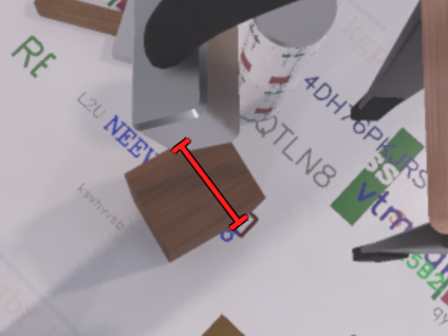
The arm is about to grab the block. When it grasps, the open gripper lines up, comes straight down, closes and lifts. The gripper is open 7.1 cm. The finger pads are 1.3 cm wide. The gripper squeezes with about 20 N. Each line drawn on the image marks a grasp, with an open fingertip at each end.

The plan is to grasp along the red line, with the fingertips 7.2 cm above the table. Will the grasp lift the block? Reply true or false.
true
